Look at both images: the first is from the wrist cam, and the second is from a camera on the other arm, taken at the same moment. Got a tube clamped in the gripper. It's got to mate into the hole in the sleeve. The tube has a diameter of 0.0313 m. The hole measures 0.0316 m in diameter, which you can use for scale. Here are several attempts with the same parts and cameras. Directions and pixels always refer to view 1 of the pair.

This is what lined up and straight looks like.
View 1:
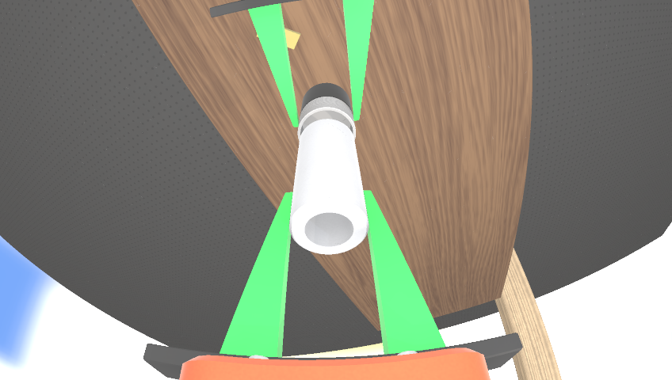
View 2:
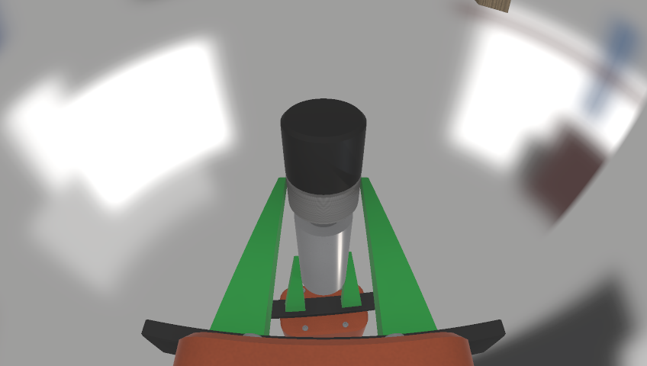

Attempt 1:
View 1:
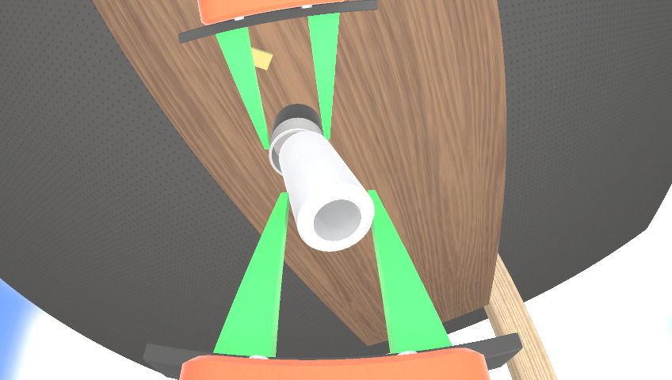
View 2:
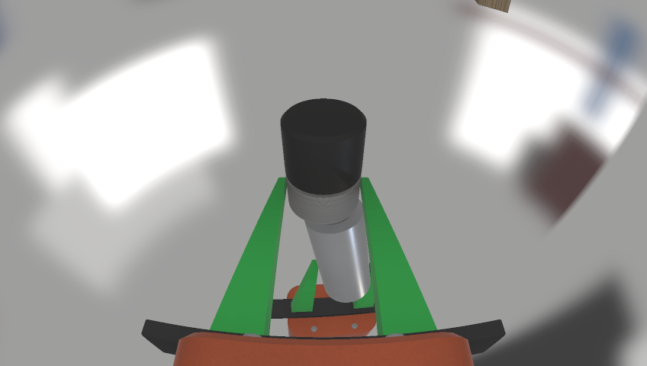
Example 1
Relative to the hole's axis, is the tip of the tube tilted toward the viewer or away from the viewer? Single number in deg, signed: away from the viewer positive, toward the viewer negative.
7

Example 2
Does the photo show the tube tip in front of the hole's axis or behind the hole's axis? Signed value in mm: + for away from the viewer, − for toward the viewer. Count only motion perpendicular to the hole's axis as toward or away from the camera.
-3.0

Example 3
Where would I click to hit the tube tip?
(305, 156)

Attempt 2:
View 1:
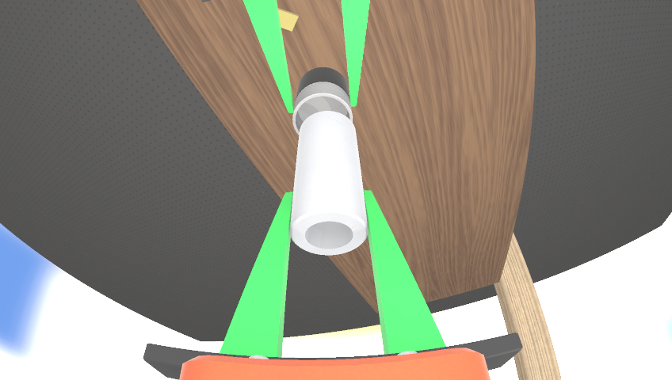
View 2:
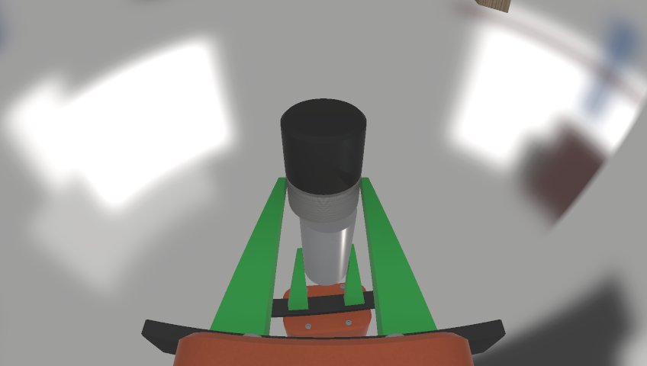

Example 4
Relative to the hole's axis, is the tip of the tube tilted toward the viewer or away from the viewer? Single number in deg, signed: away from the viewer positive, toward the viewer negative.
-4

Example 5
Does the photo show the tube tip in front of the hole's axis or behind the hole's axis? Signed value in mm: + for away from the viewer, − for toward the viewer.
2.6

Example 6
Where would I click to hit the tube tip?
(327, 134)

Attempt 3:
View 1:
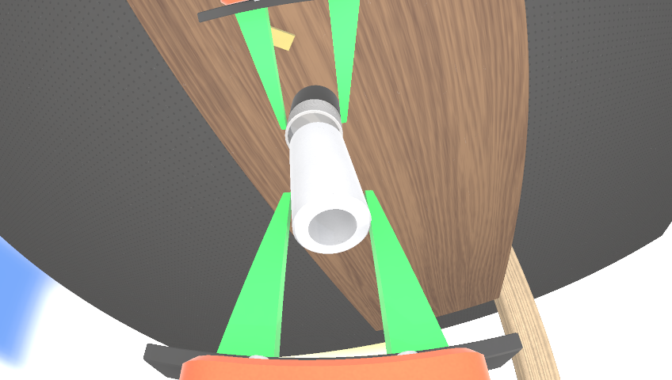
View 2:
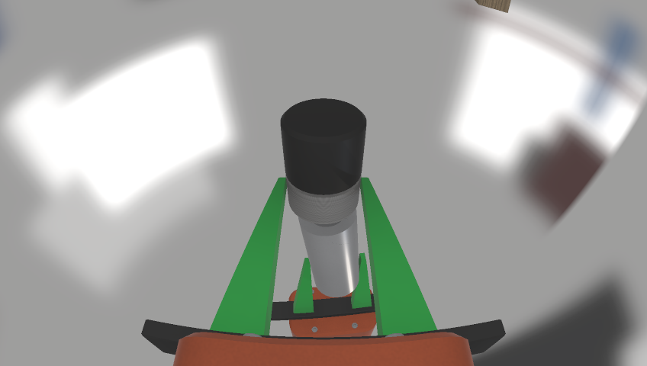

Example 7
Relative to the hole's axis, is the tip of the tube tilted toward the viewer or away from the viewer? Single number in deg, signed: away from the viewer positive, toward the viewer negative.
3

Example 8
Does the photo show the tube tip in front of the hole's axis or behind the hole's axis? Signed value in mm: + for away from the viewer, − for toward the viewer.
0.1

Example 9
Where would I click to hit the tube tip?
(317, 147)

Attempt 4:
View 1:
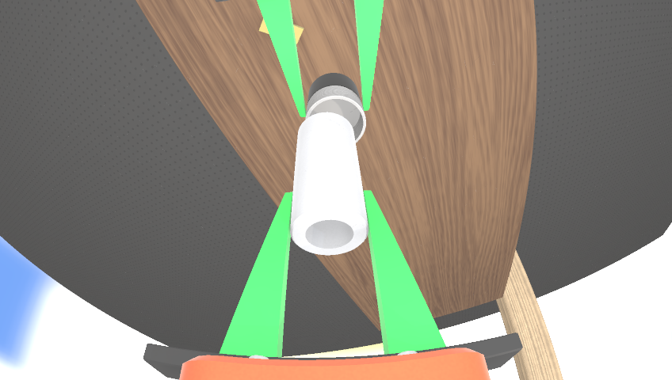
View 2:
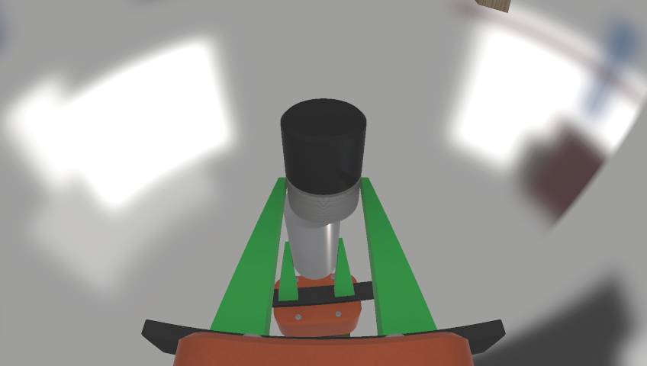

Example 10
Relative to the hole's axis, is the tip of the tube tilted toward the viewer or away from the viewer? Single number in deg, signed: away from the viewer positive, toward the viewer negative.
-7

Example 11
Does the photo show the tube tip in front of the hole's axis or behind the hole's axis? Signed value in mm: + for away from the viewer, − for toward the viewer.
3.5

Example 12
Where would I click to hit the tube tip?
(325, 136)
